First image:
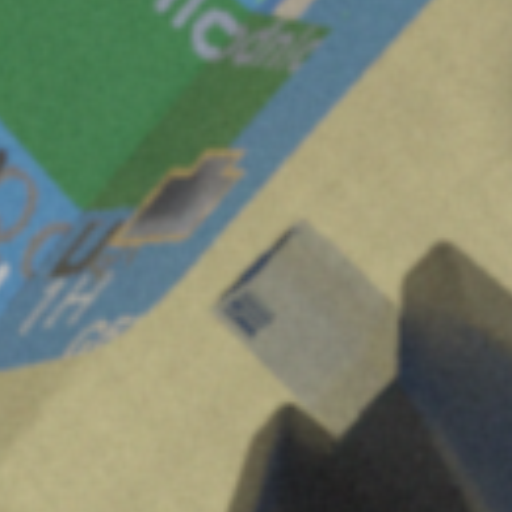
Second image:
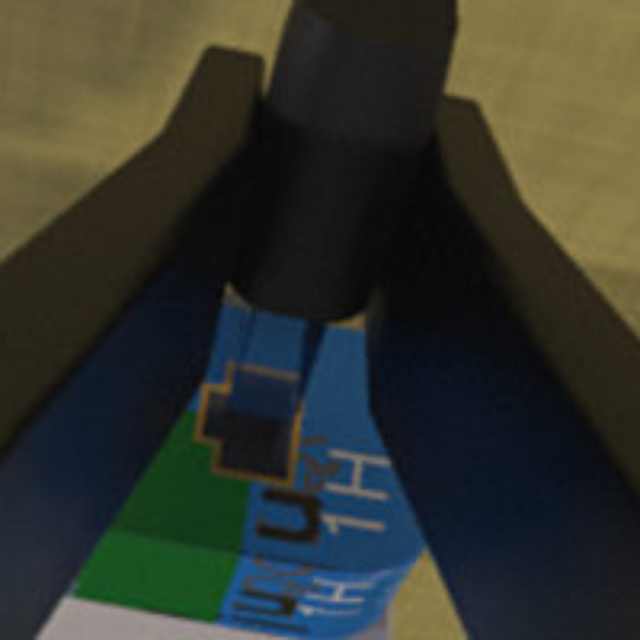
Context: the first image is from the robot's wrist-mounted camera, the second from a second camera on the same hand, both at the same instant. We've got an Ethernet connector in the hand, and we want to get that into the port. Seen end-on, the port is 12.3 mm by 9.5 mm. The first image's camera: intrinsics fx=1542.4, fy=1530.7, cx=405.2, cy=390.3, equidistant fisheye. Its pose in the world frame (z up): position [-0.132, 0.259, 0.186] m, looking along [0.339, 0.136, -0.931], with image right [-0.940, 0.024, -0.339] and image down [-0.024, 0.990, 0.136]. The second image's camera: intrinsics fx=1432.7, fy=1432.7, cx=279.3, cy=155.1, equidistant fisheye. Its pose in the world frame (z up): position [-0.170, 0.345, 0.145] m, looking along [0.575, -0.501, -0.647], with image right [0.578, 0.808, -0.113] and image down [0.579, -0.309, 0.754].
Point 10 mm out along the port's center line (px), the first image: (255, 289)
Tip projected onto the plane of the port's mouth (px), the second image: (252, 413)
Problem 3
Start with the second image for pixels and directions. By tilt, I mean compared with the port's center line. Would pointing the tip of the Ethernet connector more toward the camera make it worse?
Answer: Yes
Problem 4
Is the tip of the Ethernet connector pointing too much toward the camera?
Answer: Yes
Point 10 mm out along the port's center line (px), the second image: (276, 375)
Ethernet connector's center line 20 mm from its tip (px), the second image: (310, 230)
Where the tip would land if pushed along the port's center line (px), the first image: (190, 198)
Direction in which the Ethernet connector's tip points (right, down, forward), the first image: [-0.72, -0.70, -0.05]
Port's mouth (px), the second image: (259, 423)
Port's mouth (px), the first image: (178, 206)
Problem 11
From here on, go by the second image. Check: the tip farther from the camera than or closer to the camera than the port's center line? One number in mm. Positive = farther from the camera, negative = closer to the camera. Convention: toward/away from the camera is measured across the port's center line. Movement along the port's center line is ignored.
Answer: 0.8
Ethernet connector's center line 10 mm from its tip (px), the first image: (340, 351)
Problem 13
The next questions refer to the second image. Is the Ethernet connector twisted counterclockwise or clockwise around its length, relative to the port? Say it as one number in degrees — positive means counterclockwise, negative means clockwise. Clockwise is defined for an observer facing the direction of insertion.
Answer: 0.0
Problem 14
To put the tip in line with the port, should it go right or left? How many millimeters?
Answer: 1.0 mm right
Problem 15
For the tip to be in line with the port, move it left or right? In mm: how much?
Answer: 1.0 mm right
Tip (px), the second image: (266, 374)
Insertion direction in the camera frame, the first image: [-0.67, -0.73, 0.14]
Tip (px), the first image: (254, 268)
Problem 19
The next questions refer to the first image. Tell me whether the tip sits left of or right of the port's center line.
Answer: Right
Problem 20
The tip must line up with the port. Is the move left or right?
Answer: Left
